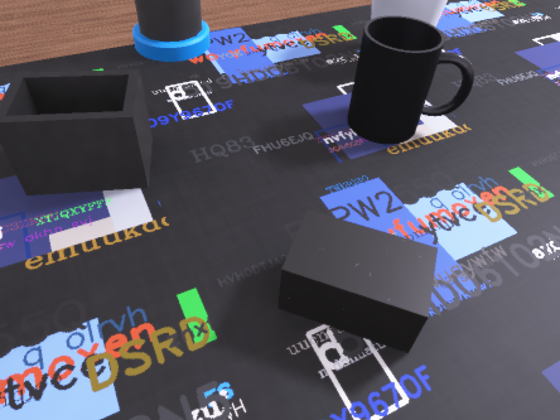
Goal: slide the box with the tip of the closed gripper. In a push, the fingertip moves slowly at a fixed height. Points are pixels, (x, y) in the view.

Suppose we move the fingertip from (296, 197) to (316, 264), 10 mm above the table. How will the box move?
It slides, and turns counterclockwise by about 15° (seen from above).
